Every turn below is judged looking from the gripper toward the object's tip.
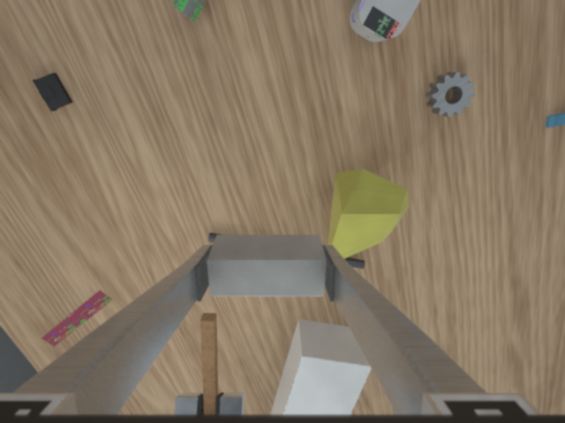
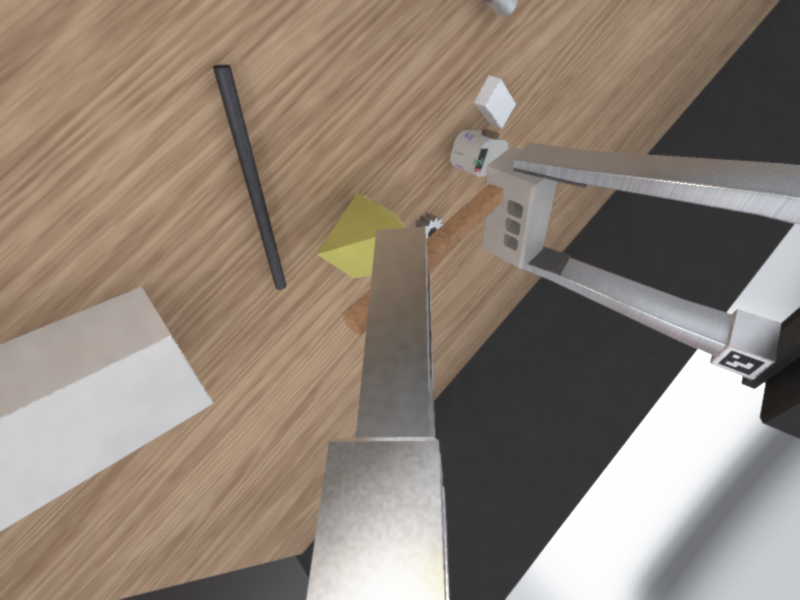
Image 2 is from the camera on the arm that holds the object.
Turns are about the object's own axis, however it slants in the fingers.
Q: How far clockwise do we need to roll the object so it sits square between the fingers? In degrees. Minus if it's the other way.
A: 0
